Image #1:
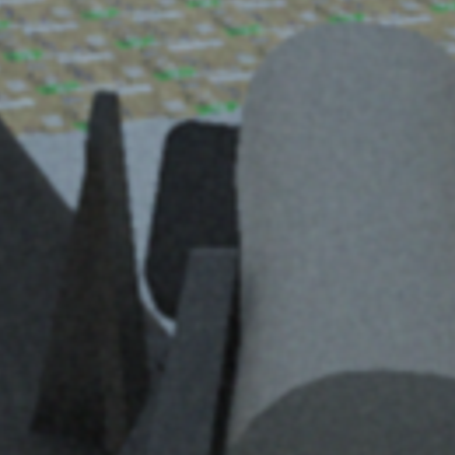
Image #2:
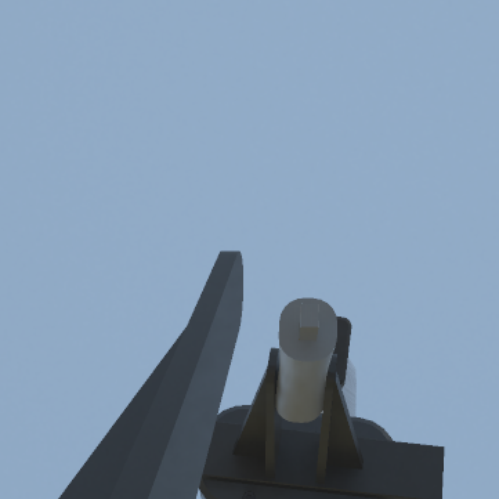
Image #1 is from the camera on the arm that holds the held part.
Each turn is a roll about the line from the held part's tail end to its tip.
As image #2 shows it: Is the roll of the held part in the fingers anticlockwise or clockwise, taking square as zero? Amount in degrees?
Anticlockwise, 5°
